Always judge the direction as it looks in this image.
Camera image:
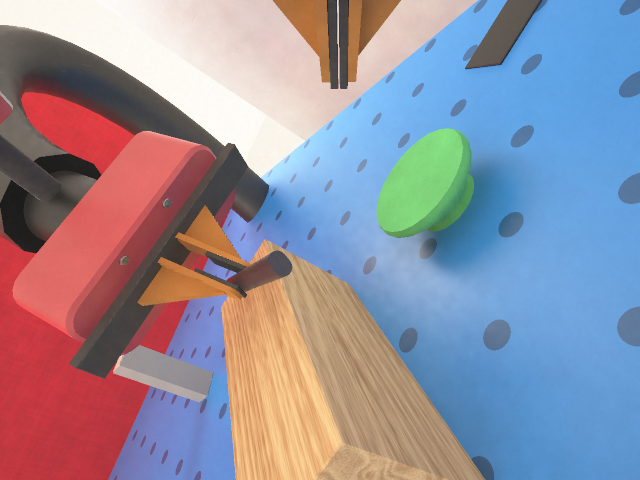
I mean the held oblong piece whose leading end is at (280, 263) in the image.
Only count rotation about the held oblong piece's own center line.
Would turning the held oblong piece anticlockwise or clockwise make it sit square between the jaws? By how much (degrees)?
19° anticlockwise
